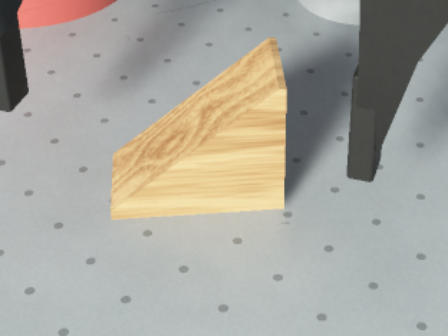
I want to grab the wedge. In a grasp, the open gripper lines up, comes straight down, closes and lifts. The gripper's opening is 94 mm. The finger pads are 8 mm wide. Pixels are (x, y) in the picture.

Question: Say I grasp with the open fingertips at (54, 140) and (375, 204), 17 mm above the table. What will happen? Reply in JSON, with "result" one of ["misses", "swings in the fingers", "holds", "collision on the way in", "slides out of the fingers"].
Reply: {"result": "slides out of the fingers"}
